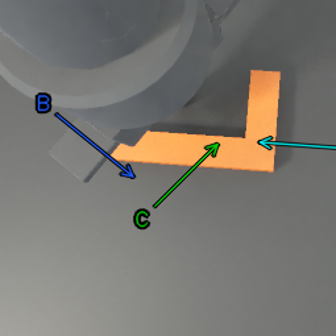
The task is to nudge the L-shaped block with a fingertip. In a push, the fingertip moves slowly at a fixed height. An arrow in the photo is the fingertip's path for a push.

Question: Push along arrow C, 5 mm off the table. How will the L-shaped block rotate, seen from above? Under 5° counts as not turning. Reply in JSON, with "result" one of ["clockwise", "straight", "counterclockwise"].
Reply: {"result": "straight"}
